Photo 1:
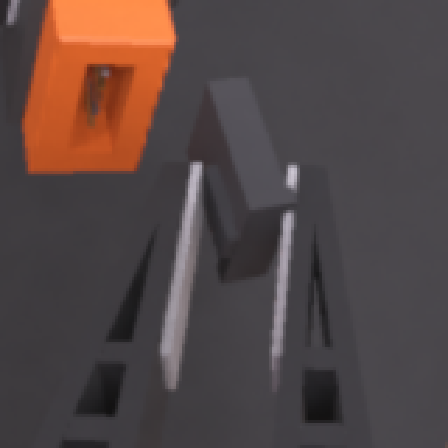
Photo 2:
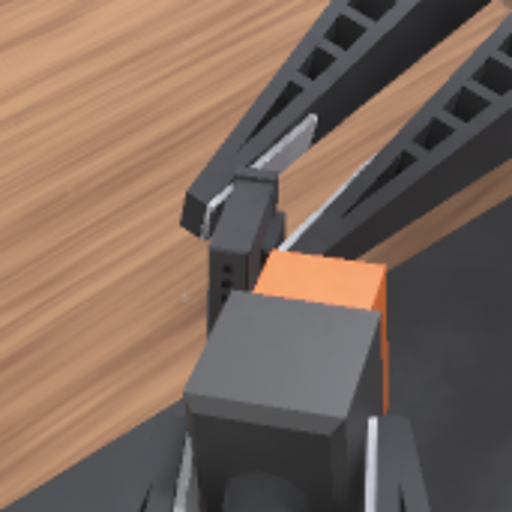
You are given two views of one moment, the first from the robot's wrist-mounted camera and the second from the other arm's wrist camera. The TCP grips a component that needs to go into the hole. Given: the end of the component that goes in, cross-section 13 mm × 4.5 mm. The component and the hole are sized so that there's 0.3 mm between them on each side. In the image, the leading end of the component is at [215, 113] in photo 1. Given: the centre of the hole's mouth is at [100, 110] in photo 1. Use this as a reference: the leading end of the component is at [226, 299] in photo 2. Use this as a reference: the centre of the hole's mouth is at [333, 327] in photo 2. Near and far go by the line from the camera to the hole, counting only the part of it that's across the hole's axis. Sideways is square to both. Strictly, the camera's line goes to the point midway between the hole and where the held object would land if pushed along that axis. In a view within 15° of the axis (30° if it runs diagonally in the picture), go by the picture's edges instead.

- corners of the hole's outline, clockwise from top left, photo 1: [86, 64], [136, 65], [112, 152], [65, 153]
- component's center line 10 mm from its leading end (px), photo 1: [240, 190]
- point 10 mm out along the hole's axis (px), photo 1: [111, 183]
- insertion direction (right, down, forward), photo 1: [-0.26, -0.65, 0.71]
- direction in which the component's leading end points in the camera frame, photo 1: [-0.33, -0.74, 0.59]
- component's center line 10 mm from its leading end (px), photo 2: [245, 249]
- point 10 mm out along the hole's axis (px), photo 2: [355, 268]
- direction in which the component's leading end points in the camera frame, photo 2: [-0.10, 0.50, -0.86]
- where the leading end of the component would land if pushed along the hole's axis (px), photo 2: [223, 305]
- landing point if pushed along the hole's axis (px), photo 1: [213, 106]

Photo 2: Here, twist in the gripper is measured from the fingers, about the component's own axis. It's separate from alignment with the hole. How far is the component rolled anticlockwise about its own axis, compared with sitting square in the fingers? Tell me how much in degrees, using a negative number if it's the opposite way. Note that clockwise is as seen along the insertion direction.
-16

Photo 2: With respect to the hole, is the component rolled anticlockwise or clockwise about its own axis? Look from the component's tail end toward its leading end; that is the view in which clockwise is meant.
anticlockwise

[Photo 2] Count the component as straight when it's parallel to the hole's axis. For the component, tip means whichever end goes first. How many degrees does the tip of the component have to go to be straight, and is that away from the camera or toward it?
8°, away from the camera

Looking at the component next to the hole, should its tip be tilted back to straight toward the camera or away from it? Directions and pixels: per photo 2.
Its tip should be tilted back away from the camera.

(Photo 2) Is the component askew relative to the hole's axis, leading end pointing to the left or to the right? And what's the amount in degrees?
right, 4°

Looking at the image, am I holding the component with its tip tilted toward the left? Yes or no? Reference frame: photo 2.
No

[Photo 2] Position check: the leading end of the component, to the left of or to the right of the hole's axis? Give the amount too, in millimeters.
left, 11.9 mm

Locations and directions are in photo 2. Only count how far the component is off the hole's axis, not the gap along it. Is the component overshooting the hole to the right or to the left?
left
